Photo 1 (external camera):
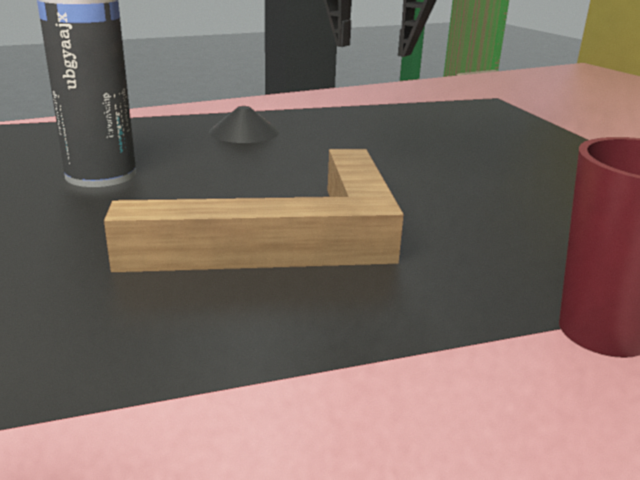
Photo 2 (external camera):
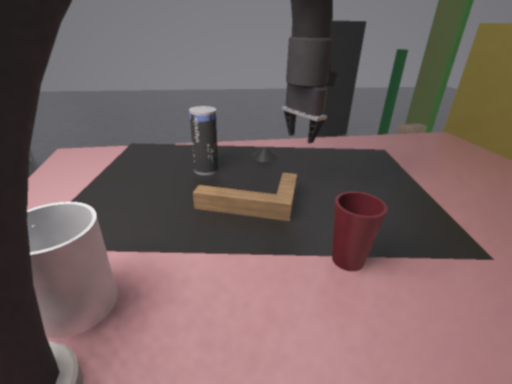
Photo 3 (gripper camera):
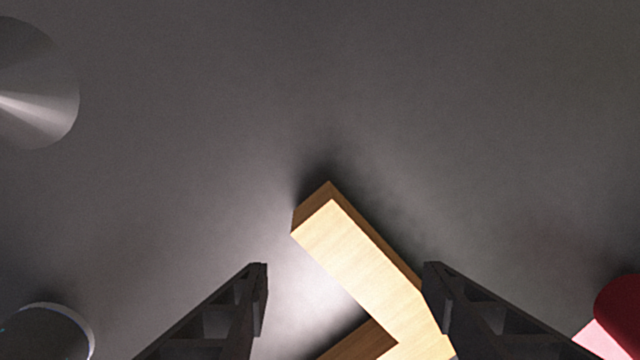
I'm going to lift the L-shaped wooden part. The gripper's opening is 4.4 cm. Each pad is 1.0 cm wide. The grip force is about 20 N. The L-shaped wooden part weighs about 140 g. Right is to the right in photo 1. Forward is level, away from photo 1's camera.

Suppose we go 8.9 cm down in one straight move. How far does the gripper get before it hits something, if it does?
All the way
